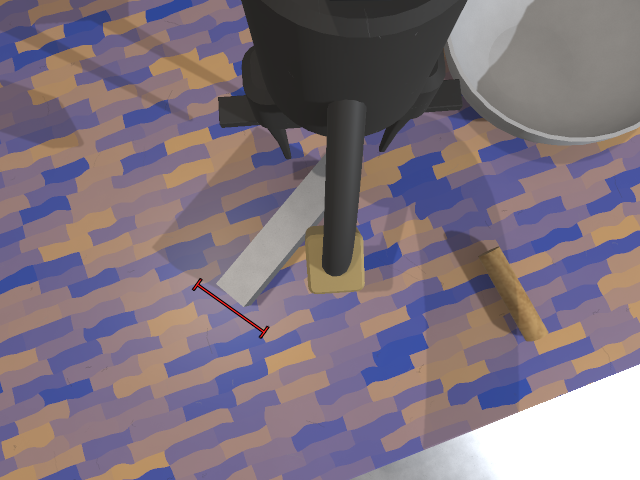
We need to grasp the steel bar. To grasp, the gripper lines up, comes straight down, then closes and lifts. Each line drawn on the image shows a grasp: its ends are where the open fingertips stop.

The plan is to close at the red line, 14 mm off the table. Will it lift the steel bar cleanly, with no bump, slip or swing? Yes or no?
No
